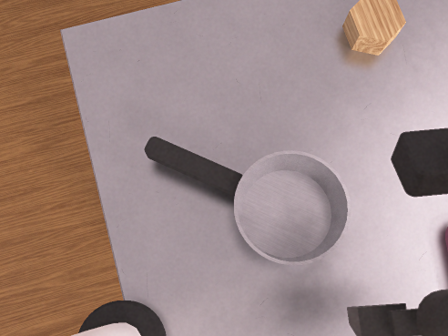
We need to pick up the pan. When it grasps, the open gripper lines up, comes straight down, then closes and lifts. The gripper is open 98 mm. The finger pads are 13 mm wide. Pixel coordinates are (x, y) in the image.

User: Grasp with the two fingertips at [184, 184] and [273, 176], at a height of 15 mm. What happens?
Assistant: It swings in the fingers, since they grip too far from its center of mass.
